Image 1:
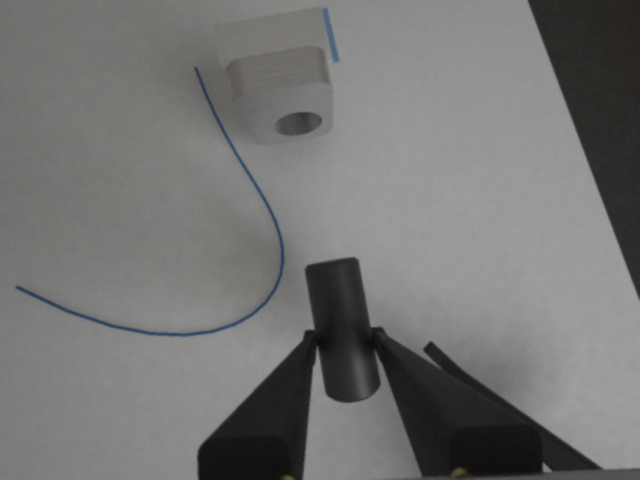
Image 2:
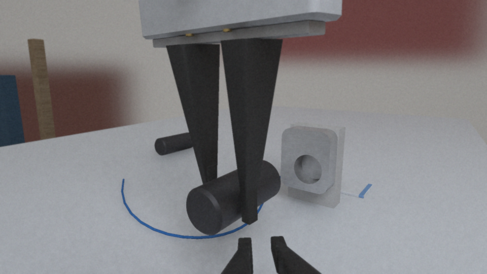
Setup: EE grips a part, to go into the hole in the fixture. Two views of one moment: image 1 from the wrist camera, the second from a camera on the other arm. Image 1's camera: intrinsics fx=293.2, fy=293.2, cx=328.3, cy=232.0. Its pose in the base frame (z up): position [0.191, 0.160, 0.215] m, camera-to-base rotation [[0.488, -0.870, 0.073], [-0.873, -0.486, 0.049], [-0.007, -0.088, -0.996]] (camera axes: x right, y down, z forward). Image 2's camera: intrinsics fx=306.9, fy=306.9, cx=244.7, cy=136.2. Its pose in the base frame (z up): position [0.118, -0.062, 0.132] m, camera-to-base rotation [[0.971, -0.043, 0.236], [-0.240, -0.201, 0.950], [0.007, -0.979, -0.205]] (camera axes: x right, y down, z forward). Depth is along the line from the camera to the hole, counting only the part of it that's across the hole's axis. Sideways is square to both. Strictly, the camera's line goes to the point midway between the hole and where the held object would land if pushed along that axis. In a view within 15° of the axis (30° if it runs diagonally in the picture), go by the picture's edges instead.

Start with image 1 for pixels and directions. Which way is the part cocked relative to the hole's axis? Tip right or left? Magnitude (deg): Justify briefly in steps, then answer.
Tip at (330,260)
50 mm back along its center line: (346,350)
If it were straight, that would be at (348,351)
The difference has a component of 1.2 px left
At about 1.82 px/mm, that's 1.2 / 1.82 = 0.7 mm
Its rear end leans asin(0.7 / 50) = 1° that way, so its tip points right
Answer: Right, 1 degree

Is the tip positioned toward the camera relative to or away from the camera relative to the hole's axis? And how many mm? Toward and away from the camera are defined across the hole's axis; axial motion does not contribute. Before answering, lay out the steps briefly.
Image 1: tip at (330,260), hole at (298,124)
Image 2: tip at (265,178), hole at (307,169)
Let g be the gap along the axis, d the offset away from image 1's camera, and s the offset to the right in image 1
s ≈ 4.2 mm
In image 1 it looks 73.2 mm out along the axis: 0.9 g + 0.44 d = 73.2
In image 2 it looks -10.5 mm across the axis (down is positive): 0.78 d + 0.62 s = -10.5
Solving: g = 89.5 mm, d = -16.8 mm
Answer: Toward, 16.8 mm

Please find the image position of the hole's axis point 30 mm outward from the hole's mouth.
(306,169)

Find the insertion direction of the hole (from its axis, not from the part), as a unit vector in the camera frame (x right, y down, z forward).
[-0.19, -0.98, 0.09]

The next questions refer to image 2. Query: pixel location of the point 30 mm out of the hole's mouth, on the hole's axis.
(294,177)

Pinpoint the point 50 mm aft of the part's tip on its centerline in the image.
(223,200)

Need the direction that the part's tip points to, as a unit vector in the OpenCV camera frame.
[0.60, -0.19, 0.78]

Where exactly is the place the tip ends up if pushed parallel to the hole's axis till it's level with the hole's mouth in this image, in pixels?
(312,154)

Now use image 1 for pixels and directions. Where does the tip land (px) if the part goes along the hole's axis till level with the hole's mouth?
(302,110)
